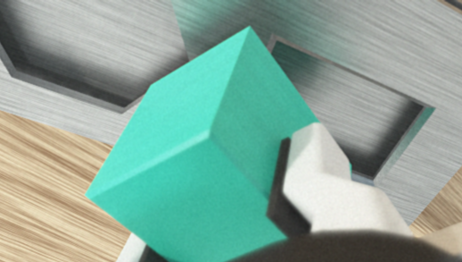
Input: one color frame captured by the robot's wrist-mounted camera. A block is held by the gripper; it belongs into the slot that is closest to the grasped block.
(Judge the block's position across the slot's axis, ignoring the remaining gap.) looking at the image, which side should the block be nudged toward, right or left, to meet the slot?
right
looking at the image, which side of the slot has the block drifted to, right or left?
left
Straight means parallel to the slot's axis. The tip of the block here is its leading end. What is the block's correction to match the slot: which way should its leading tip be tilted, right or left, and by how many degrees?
Left, 4.8 degrees
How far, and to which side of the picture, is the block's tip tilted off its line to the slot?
4.8° to the right
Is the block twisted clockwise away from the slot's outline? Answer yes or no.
Yes
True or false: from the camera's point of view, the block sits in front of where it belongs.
True
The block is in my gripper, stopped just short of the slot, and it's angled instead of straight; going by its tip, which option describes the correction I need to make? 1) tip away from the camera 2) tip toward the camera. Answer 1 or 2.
2
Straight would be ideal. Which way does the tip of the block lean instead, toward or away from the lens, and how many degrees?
Away from the lens, 1.6°
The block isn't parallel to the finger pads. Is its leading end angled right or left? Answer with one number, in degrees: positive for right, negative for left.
0.0
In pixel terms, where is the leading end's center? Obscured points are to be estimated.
(258, 126)
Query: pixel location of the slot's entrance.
(331, 122)
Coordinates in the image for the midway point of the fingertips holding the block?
(243, 186)
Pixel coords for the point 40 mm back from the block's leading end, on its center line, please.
(229, 232)
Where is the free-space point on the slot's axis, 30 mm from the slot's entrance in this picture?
(334, 189)
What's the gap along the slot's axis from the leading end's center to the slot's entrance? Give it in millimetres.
13.0 mm
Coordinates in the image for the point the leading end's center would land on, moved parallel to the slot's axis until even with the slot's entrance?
(261, 99)
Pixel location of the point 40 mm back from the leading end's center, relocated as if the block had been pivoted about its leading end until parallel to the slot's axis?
(245, 236)
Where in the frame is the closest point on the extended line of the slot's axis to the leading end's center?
(332, 149)
